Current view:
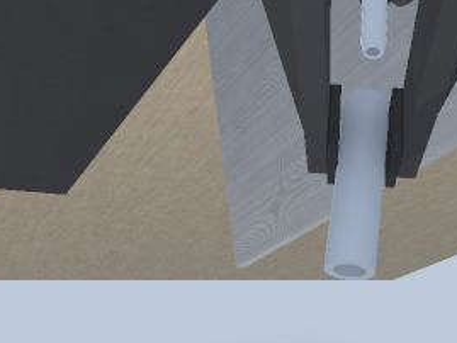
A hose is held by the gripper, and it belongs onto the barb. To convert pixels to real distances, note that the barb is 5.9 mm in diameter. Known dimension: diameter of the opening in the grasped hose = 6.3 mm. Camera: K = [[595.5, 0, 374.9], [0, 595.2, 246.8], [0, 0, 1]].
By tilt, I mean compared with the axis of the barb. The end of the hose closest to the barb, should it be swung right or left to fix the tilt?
It should be swung left.
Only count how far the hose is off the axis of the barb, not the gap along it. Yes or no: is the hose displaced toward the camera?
No
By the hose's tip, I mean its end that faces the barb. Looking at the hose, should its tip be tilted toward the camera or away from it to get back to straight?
toward
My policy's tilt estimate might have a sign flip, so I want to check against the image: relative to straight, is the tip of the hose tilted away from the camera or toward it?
The tip is tilted away from the camera.
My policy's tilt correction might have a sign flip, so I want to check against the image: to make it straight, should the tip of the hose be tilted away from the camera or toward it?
The tip should be tilted toward the camera.
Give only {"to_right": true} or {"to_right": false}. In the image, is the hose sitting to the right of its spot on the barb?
{"to_right": false}
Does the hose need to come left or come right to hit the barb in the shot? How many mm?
Right, 0.9 mm
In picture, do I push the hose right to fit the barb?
Yes
